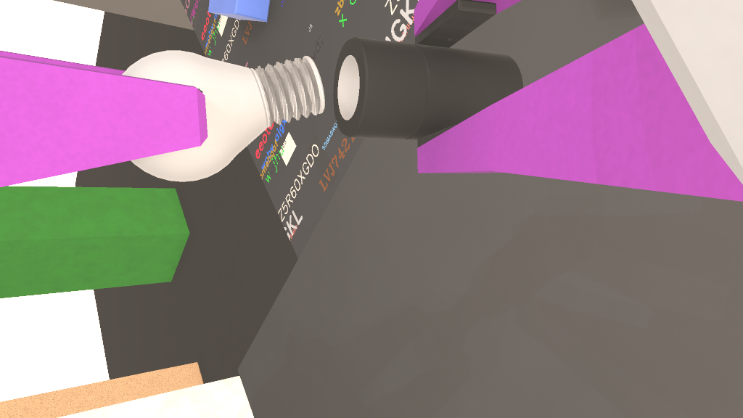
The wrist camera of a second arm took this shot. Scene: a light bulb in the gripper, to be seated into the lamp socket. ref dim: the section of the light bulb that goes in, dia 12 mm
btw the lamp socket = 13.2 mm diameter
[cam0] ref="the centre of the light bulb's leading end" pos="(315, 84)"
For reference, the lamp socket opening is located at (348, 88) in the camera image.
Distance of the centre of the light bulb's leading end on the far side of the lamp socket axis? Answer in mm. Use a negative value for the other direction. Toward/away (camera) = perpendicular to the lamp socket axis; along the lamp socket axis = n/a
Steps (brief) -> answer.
Leading end at (315, 84), lamp socket at (348, 88)
Gap along the axis ≈ 7.1 mm
Pushed straight in, it lands at (348, 87)
Its miss has a component of 0.5 px closer to the camera
Scale that way ≈ 1.63 px/mm
Offset = 0.5 / 1.63 = 0.3 mm
=> -0.3
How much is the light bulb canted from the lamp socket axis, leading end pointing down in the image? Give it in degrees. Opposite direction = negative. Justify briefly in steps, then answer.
Leading end at (315, 84)
20 mm back along its center line: (215, 109)
If it were straight, that would be at (211, 77)
The difference has a component of 31.8 px down in the image
At about 5.46 px/mm, that's 31.8 / 5.46 = 5.8 mm
Its back end leans asin(5.8 / 20) = 17° that way, so its leading end points up in the image
=> -17
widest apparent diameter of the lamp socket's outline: 65 px
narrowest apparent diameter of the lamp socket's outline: 21 px
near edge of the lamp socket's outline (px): (359, 88)
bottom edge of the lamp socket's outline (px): (346, 120)
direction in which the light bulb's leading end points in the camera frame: [0.91, -0.30, 0.29]
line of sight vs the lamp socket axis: 70°
